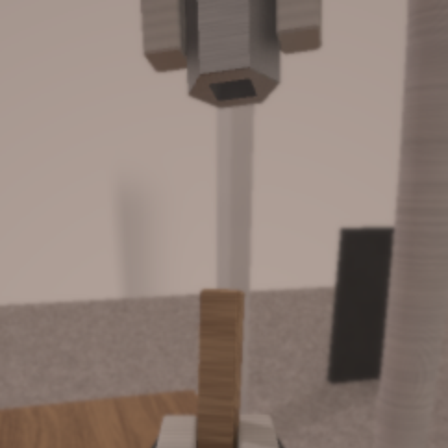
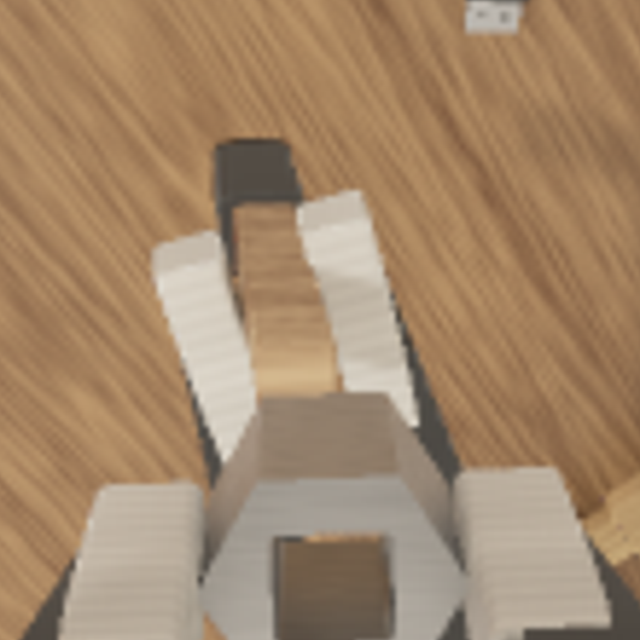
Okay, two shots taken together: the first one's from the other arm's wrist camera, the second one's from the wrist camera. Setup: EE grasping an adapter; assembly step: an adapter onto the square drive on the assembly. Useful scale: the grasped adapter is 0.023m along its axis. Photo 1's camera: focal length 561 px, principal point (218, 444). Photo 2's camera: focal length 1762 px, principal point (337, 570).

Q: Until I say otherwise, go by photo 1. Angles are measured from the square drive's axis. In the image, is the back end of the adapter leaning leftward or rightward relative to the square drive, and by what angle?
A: Leftward, 4°
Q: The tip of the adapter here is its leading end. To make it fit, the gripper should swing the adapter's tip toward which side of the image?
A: Left
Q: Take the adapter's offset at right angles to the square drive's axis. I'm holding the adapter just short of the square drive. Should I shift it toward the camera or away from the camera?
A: I should shift it toward the camera.
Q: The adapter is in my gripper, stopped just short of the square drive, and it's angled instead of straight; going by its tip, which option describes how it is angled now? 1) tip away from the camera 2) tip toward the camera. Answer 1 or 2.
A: 2
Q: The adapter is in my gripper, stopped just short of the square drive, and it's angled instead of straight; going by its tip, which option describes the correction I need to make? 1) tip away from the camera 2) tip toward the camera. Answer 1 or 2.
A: 1
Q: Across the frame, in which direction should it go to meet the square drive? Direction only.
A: left
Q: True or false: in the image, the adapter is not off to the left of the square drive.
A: True
